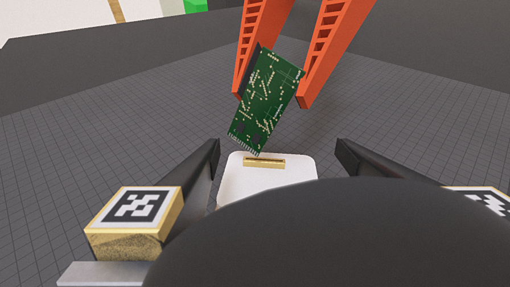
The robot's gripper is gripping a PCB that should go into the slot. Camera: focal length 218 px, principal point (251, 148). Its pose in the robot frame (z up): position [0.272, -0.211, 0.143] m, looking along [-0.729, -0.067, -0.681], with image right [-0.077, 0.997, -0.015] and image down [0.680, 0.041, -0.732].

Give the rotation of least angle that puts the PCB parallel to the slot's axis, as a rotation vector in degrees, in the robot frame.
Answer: [22, -1, 2]

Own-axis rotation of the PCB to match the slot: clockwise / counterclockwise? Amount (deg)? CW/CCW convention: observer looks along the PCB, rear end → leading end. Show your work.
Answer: Across its leading end, its midline runs from (227, 134) to (257, 157)
Matched to the slot, that would run from (223, 138) to (259, 152)
So it's rolled about 25° clockwise
So: 25 degrees counterclockwise

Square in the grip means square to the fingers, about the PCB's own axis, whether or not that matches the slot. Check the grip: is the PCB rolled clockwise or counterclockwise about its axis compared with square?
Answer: counterclockwise

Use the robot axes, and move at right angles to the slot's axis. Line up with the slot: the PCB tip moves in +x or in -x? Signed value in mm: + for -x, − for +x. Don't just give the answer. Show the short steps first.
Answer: Move right ≈ 16.8 mm, along [-0.07, 1.00, -0.01]
Move away from the camera ≈ -0.5 mm, along [-0.99, -0.07, -0.08]
x: 16.8 × -0.07 + -0.5 × -0.99 = -0.7 mm
So: 0.7

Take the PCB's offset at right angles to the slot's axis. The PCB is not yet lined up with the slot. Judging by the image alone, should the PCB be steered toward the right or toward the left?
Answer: Toward the right

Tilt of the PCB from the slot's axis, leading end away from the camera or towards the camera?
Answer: away

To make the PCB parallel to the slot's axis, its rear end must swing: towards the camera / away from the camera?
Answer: away

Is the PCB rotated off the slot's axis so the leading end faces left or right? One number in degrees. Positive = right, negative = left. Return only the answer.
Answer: -22

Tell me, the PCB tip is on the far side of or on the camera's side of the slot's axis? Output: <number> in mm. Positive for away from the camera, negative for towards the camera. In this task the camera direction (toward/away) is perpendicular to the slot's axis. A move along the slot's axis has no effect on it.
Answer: 0.5

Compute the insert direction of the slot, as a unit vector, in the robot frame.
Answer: [0.08, 0.00, -1.00]
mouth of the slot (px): (264, 159)
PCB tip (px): (242, 145)
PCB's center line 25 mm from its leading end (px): (254, 119)
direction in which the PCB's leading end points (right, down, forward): [-0.37, 0.70, 0.61]
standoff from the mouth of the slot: 13.5 mm
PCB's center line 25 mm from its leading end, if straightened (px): (240, 116)
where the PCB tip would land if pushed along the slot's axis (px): (242, 159)
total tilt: 22 degrees
